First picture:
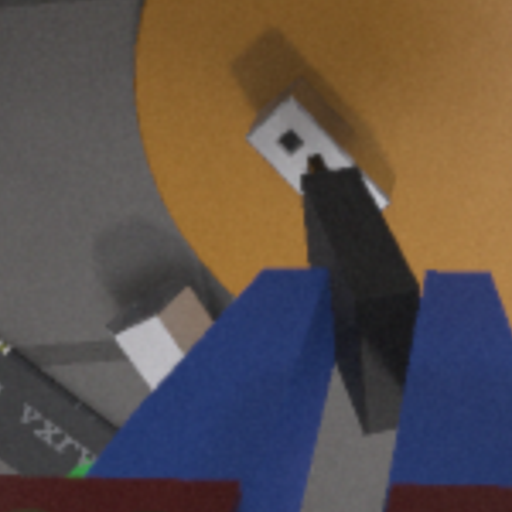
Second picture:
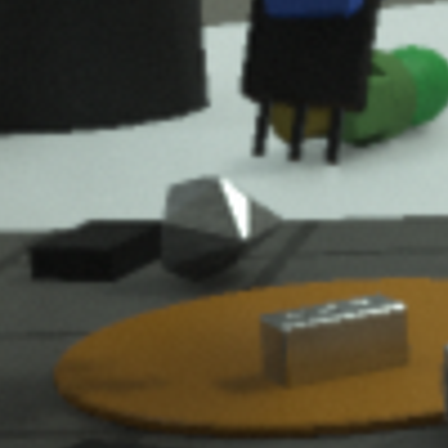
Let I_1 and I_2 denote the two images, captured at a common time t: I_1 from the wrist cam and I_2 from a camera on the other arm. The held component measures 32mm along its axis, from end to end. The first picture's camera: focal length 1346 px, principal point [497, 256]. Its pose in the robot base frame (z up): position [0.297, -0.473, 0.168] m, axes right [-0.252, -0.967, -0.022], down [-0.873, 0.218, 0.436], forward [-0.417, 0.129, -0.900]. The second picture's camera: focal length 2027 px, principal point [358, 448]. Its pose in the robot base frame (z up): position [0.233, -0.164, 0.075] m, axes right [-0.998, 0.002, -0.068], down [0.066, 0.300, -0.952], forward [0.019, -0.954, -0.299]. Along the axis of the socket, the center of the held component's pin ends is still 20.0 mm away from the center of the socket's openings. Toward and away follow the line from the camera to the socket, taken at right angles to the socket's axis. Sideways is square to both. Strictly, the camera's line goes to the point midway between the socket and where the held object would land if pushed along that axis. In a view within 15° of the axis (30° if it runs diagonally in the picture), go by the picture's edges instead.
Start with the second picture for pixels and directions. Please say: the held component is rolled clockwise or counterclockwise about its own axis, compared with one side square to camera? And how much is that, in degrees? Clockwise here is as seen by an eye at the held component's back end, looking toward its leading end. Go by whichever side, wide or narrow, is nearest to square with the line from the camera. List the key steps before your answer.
Across its leading end, its midline runs from [252, 155] to [336, 164]
Square to the camera, that would run from [251, 153] to [337, 166]
So it's rolled about 16° clockwise
Answer: 16° clockwise
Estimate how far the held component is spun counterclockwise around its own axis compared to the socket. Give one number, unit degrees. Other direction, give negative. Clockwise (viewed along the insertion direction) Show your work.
Across its leading end, its midline runs from [252, 155] to [336, 164]
Matched to the socket, that would run from [254, 151] to [332, 168]
So it's rolled about 39° clockwise
Answer: -39
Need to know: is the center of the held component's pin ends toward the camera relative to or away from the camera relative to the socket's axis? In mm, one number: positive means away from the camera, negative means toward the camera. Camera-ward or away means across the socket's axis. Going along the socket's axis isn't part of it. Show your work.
The second picture: leading end at [294, 159], socket at [332, 309]
The first picture: leading end at [317, 200], socket at [318, 171]
Let g be the gap along the axis, d the offset away from the second picture's camera, and s the offset to the right in the second picture
s ≈ -3.6 mm
In the second picture it looks 20.4 mm out along the axis: 0.97 g + 0.23 d = 20.4
In the first picture it looks 1.1 mm across the axis (right is positive): 0.78 d + 0.62 s = 1.1
Solving: g = 20.0 mm, d = 4.3 mm
Answer: 4.3
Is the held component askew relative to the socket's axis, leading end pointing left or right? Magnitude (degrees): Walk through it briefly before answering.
Leading end at [294, 159]
10 mm back along its center line: [304, 86]
If it were straight, that would be at [288, 85]
The difference has a component of 16.0 px right
At about 7.47 px/mm, that's 16.0 / 7.47 = 2.1 mm
Its back end leans asin(2.1 / 10) = 12° that way, so its leading end points left
Answer: 12° left
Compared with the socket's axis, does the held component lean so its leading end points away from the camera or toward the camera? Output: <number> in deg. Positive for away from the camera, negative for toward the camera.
-18
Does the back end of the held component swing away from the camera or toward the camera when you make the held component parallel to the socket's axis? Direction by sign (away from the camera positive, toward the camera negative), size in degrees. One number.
-18
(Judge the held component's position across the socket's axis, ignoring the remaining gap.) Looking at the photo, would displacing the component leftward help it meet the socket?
No
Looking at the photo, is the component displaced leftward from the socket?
Yes
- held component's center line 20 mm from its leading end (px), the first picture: [361, 297]
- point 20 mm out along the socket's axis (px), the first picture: [293, 238]
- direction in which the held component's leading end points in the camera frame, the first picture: [-0.32, -0.52, 0.79]
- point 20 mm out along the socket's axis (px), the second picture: [321, 163]
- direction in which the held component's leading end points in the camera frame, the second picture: [-0.14, 0.99, -0.01]
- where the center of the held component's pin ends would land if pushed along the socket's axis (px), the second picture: [305, 304]
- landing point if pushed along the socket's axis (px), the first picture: [340, 136]
